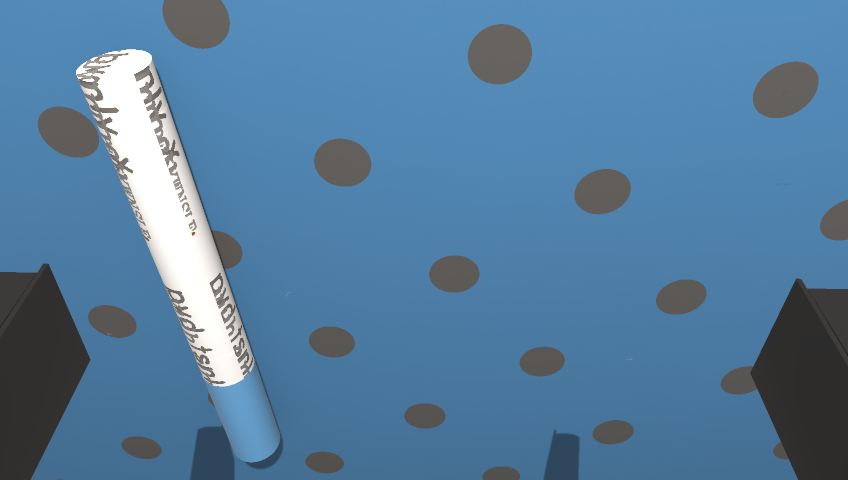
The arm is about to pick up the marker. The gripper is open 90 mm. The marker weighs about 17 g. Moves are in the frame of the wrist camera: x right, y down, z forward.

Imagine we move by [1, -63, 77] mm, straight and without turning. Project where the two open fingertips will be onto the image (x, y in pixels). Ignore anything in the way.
[239, 15] and [615, 23]

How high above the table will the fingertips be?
-13 mm

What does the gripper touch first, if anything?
The table

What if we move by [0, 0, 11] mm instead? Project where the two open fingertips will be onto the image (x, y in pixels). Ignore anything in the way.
[110, 305] and [732, 318]

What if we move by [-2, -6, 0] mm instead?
[56, 270] and [756, 285]

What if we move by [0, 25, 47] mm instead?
[193, 416] and [651, 425]

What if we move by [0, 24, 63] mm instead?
[217, 392] and [628, 400]

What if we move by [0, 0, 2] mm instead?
[77, 312] and [765, 326]
